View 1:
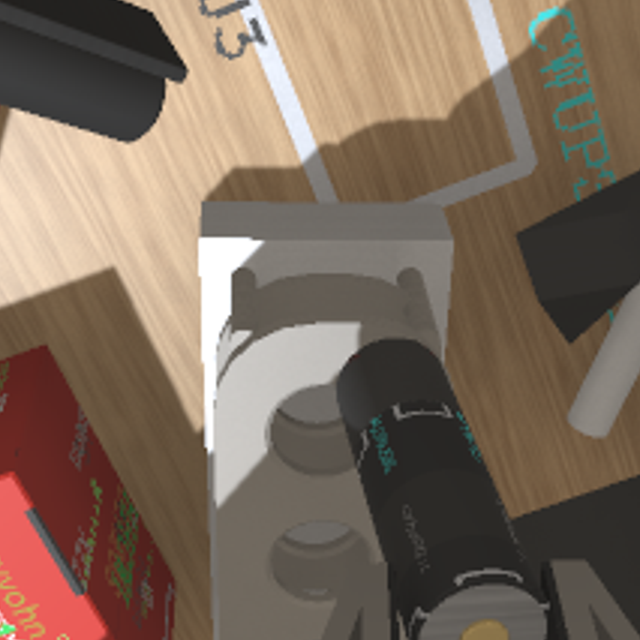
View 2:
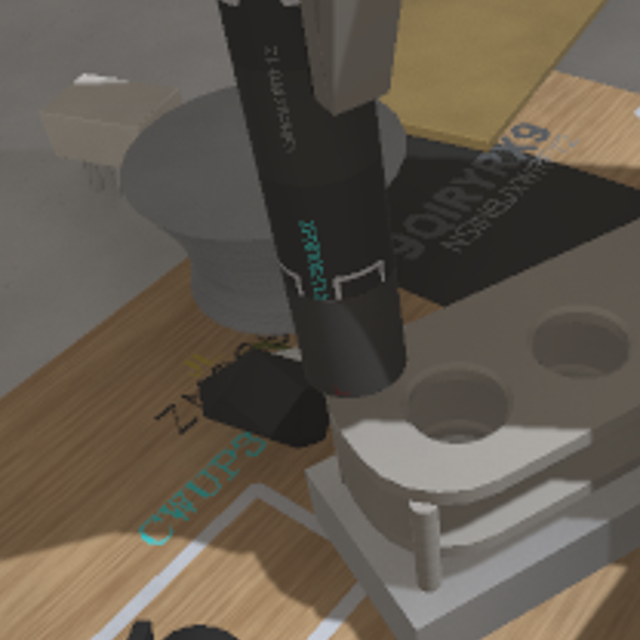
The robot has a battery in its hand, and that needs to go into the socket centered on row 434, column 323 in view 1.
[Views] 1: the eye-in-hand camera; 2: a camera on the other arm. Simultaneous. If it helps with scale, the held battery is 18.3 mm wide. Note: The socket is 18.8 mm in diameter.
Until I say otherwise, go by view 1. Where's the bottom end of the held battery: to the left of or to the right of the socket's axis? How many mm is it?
12.4 mm right

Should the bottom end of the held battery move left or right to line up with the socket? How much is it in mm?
12.4 mm left

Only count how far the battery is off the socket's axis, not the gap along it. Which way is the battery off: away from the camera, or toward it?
toward

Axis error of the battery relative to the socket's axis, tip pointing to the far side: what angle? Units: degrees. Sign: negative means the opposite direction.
-1
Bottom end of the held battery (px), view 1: (390, 386)
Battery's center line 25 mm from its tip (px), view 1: (420, 467)
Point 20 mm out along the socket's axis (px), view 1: (330, 496)
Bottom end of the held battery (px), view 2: (356, 365)
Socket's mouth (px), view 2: (456, 401)
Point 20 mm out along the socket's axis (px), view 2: (455, 319)
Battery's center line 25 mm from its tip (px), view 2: (334, 243)
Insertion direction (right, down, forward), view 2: [0.07, 0.62, 0.78]
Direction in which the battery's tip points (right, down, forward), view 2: [0.11, 0.67, 0.73]
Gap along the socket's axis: 9.3 mm
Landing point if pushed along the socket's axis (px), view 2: (361, 400)
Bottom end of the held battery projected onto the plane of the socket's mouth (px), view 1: (385, 360)
